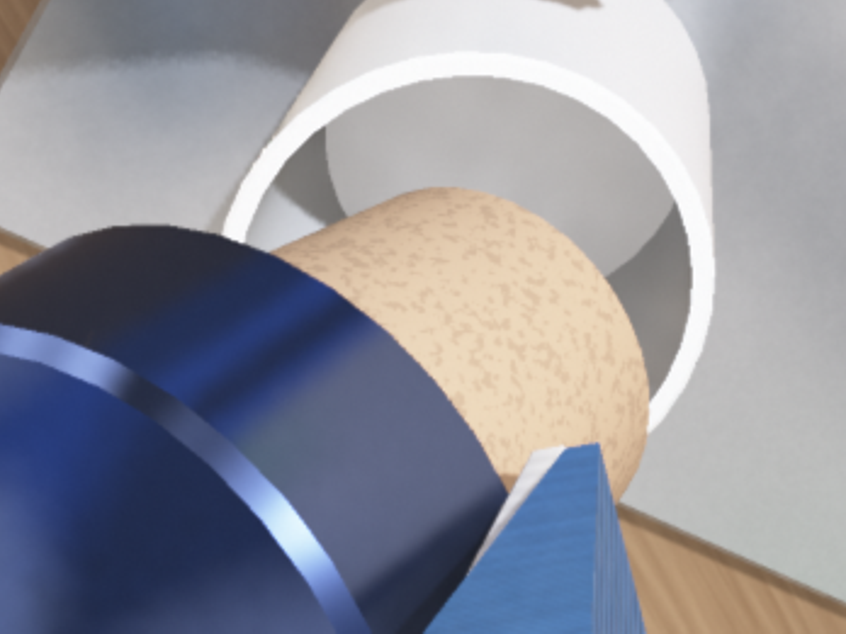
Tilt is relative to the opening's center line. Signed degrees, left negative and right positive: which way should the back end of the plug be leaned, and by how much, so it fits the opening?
+27°

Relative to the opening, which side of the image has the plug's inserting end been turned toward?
Right

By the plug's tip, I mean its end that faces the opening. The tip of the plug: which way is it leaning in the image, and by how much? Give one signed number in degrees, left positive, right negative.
-27°

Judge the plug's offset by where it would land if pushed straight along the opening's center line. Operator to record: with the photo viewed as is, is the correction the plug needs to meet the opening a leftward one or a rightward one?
Leftward

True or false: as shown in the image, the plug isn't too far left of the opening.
True

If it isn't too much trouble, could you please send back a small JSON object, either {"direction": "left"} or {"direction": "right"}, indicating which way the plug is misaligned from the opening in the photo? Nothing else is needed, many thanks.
{"direction": "right"}

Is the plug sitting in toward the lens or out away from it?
out

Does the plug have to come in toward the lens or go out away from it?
in

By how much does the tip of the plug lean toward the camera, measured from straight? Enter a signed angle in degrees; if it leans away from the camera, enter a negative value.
15°
